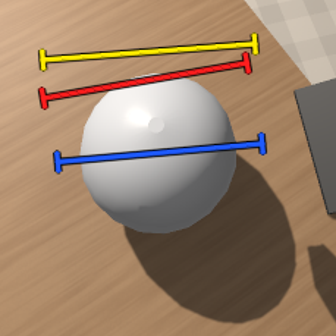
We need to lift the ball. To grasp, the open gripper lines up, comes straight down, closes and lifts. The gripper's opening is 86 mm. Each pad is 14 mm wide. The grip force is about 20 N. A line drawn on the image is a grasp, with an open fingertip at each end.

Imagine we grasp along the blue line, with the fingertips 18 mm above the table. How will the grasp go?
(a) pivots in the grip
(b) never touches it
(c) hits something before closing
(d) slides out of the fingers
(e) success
e
